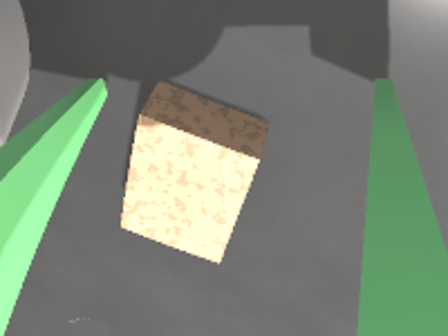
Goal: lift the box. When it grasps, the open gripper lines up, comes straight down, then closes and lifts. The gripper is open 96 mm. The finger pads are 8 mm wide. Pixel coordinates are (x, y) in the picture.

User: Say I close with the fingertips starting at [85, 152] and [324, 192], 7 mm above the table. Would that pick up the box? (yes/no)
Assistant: yes
